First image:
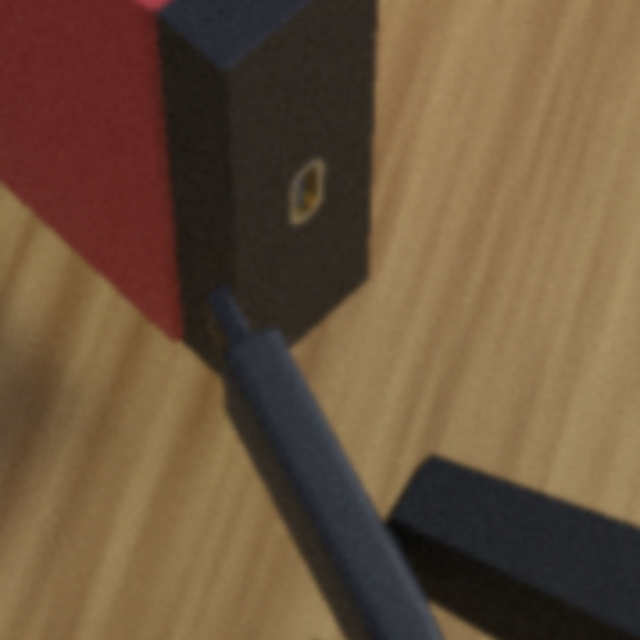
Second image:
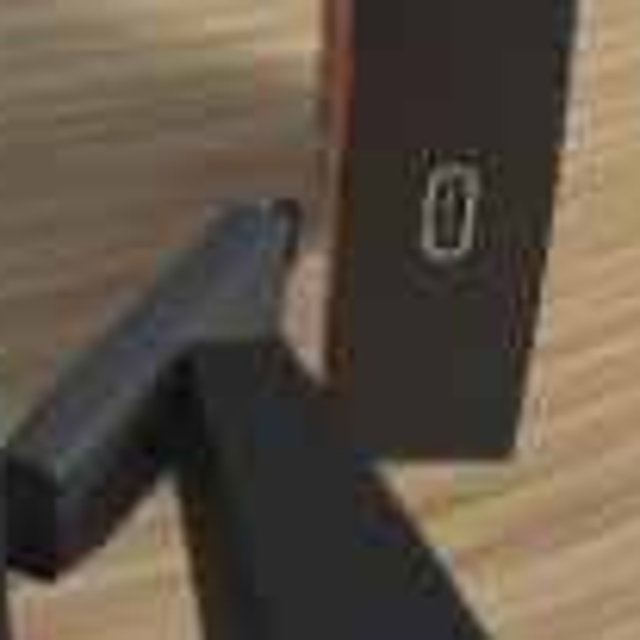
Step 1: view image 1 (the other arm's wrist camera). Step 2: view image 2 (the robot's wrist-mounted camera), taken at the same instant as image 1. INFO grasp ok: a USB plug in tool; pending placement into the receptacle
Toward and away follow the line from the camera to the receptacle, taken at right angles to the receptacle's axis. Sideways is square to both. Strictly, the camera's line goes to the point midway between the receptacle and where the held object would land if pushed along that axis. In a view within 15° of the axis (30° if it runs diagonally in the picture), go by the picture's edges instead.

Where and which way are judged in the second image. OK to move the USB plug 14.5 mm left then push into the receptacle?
No. That move goes the wrong way. Swing the USB plug's back end 19° right and 2° to the far side, pivoting on its tip. Move the USB plug 14.5 mm right. Then slide it straight in.
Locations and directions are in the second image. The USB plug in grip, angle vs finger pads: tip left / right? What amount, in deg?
34° right
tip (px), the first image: (217, 307)
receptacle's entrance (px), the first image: (306, 192)
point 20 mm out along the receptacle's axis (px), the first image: (457, 323)
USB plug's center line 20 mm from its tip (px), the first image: (310, 482)
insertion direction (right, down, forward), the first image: [-0.71, -0.59, 0.38]
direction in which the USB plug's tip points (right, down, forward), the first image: [-0.44, -0.74, 0.50]
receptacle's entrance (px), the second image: (449, 213)
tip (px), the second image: (287, 233)
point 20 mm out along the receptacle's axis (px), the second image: (459, 338)
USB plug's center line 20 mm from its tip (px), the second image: (190, 346)
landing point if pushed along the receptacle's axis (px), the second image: (289, 218)
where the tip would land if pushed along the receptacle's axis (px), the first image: (198, 290)
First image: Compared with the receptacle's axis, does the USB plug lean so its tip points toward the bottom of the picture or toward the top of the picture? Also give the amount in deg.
17° up
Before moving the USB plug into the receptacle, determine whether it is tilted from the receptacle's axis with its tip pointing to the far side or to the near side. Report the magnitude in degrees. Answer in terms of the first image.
7° to the far side
